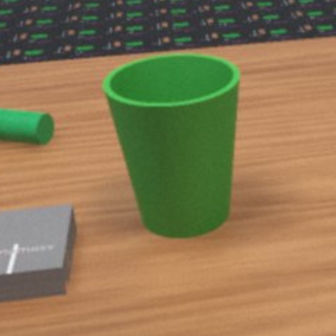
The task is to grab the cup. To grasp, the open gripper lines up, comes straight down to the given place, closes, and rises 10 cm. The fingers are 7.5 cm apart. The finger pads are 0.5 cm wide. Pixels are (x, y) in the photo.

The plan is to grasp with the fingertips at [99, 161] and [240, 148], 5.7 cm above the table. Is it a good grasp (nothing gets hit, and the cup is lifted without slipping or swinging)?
No
